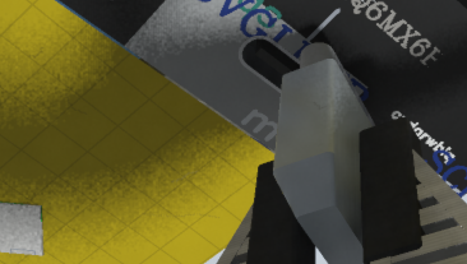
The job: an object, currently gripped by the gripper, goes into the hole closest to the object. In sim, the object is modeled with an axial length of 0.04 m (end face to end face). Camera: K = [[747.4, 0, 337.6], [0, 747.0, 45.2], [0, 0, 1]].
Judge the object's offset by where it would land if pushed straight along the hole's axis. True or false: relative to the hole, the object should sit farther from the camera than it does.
True
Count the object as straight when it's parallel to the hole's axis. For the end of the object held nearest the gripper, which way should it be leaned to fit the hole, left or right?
right
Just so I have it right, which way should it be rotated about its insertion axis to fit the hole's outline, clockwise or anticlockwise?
Anticlockwise
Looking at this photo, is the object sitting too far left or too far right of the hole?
It's sitting too far right.
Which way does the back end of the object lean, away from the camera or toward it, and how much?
Away from the camera, 6 degrees.
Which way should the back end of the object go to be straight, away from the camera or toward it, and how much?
Toward the camera, 6 degrees.
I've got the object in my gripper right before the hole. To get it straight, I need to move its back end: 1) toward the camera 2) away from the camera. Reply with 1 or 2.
1
